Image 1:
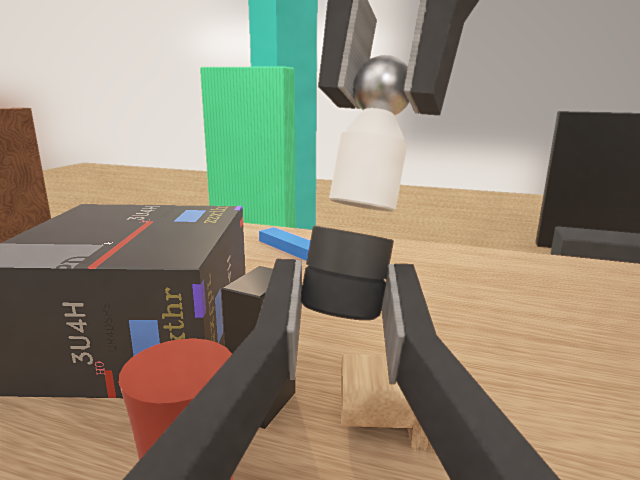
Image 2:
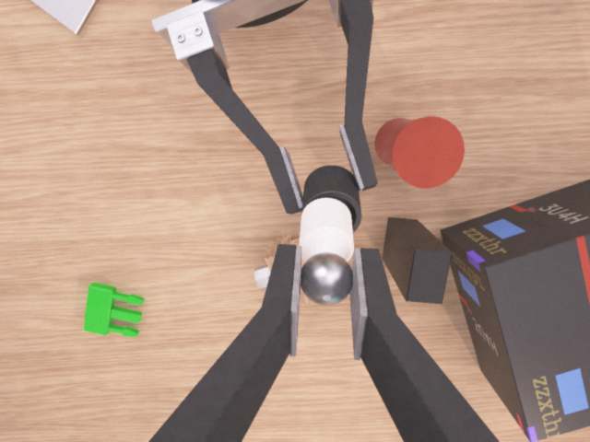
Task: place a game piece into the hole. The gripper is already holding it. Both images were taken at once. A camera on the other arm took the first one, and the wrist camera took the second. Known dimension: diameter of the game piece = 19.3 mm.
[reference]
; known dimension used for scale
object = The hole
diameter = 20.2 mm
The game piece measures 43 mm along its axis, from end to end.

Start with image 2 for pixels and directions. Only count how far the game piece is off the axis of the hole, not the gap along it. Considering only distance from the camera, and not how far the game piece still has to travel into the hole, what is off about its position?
It is too close to the camera
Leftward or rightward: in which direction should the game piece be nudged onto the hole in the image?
Rightward
